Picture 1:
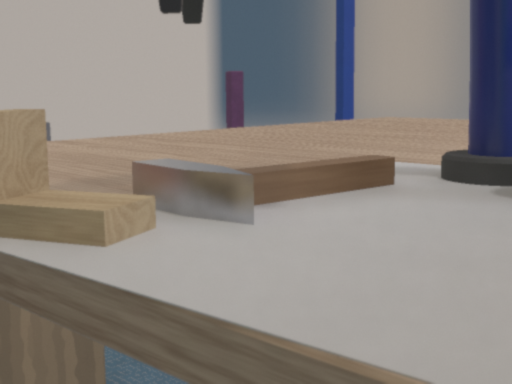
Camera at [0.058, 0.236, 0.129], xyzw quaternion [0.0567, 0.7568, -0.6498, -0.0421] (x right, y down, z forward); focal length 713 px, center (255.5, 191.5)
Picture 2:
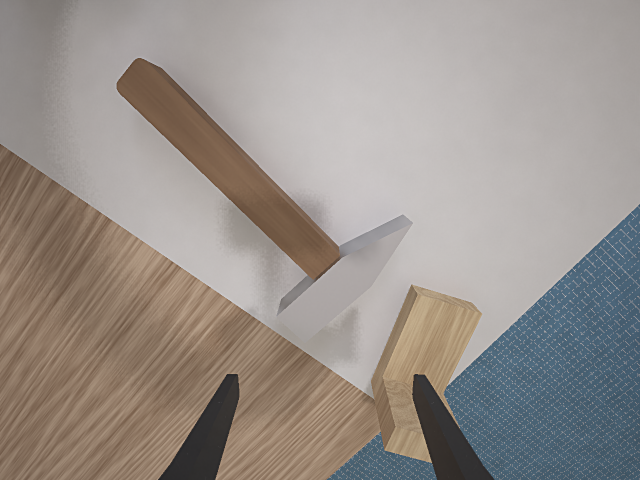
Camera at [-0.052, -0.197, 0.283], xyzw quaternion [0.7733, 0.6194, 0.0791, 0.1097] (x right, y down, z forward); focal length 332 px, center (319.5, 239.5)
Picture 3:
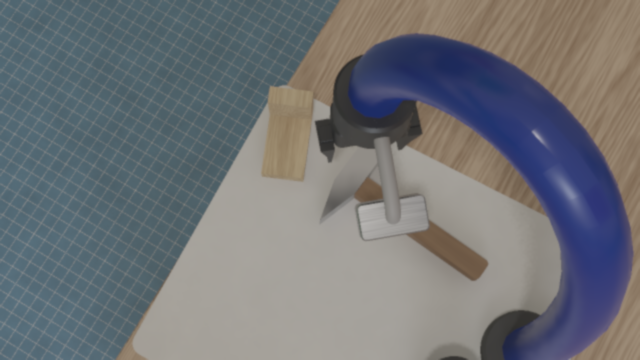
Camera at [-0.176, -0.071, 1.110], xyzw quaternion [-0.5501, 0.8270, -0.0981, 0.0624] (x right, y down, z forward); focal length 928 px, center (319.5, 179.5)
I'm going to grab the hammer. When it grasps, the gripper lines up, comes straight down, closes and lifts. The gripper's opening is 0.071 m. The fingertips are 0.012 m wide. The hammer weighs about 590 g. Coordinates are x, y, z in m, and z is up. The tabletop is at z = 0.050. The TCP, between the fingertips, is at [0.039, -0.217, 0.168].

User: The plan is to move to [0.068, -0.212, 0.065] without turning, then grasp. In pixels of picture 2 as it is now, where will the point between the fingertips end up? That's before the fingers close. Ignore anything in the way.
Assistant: [340, 319]

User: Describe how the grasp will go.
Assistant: A finger hits the hammer on the way in.
